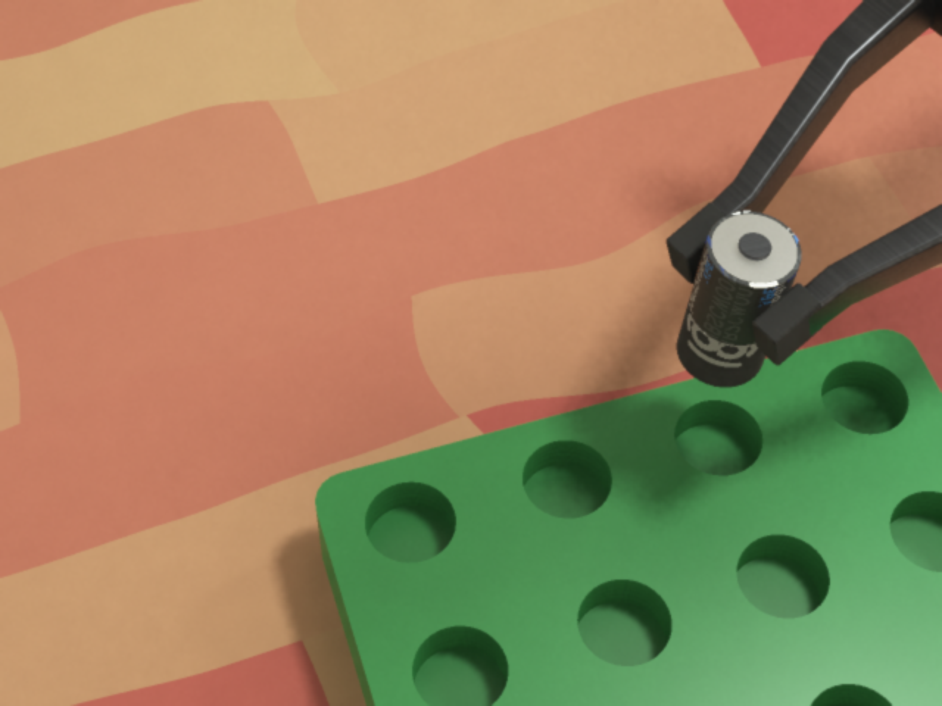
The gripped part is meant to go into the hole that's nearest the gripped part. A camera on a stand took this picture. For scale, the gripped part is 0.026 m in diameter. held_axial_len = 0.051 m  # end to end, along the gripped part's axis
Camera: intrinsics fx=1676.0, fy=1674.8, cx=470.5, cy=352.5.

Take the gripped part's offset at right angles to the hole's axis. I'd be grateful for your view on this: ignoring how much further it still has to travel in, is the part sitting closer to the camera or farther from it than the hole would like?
farther
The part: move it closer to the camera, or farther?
Closer
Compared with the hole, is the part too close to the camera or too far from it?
Too far
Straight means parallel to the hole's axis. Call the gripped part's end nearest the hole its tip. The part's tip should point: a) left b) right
b
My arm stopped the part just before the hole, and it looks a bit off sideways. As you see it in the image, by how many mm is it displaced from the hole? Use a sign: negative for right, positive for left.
+6 mm
